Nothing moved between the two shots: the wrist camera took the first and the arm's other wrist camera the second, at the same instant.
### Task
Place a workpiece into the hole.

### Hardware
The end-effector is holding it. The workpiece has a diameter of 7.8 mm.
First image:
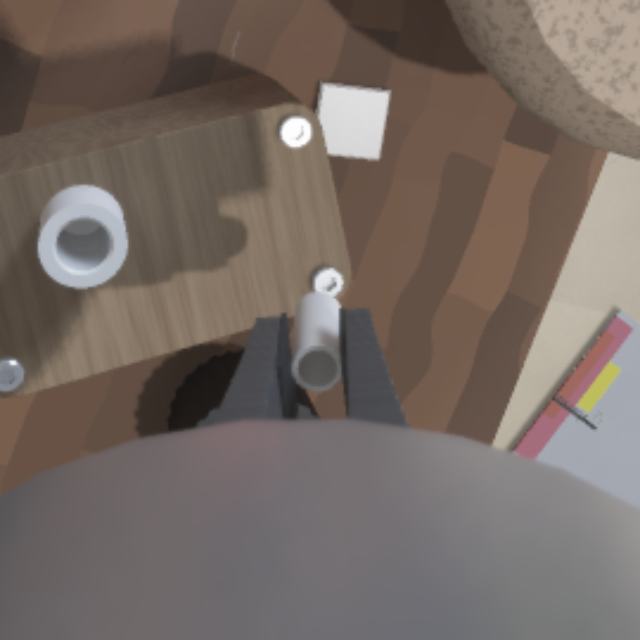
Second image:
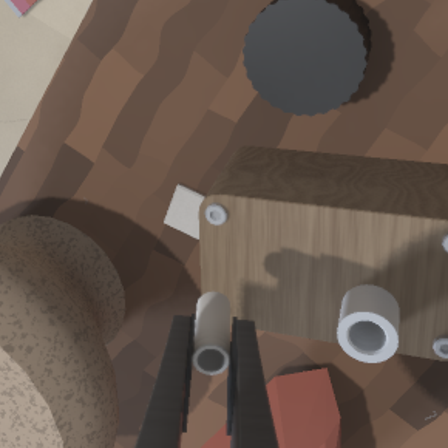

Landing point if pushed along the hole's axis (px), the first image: (294,275)
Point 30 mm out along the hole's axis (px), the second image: (357,430)
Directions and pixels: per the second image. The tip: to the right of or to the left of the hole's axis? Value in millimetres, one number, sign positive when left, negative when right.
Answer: 37
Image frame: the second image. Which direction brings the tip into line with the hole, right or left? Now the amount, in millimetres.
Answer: Right, 37 mm
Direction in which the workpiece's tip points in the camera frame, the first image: [0.03, -0.21, 0.98]
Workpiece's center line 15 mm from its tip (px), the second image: (211,350)
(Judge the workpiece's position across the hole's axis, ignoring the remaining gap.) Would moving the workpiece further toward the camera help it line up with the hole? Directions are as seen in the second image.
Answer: No
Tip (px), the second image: (213,305)
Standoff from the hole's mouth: 18 mm
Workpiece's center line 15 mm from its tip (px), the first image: (317,358)
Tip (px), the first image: (318,314)
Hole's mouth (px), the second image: (367,337)
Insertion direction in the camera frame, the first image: [-0.22, -0.16, 0.96]
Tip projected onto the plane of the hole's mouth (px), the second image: (233,263)
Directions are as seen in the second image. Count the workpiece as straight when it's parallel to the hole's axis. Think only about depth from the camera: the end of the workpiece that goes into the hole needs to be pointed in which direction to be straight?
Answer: Toward the camera
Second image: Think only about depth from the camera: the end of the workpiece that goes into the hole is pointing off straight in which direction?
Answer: Away from the camera
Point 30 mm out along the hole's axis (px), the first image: (87,313)
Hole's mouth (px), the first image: (83,246)
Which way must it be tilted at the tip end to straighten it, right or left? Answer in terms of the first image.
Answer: left
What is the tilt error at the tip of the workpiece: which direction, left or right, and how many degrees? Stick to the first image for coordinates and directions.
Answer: Right, 14.5°
